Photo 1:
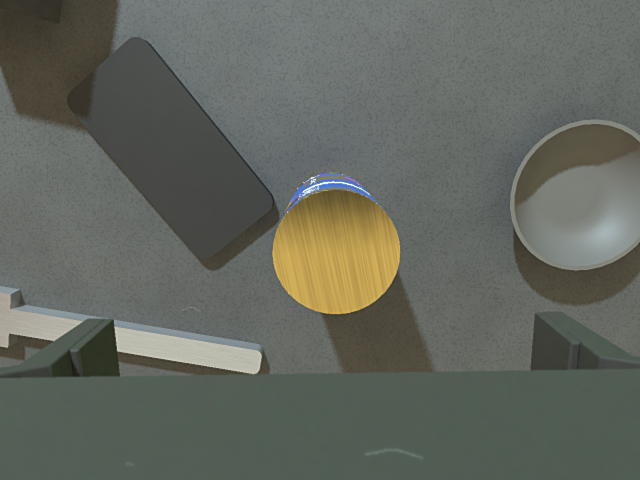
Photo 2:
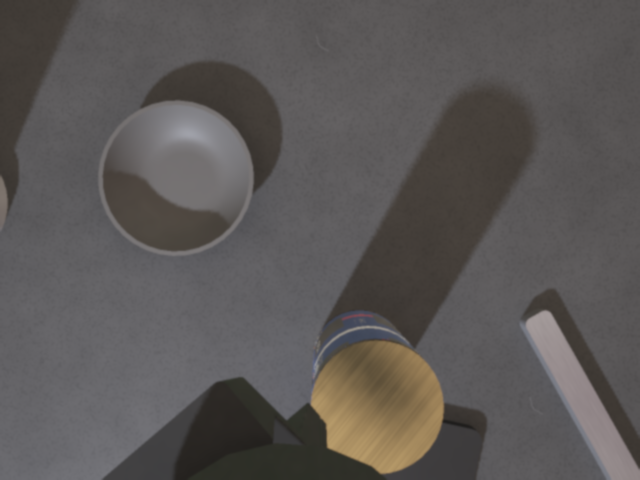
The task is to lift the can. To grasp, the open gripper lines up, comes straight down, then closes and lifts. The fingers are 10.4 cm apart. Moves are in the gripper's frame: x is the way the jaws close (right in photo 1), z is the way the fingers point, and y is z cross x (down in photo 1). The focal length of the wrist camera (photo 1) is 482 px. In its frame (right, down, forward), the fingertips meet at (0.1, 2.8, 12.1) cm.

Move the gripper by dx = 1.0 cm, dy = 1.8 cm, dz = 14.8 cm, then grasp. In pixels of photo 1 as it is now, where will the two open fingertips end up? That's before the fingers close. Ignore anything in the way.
(247, 268) and (433, 265)

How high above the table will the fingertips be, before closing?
10.3 cm

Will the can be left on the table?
No

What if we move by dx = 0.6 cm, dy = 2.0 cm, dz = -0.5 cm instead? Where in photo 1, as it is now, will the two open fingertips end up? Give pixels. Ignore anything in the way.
(143, 437) and (558, 431)
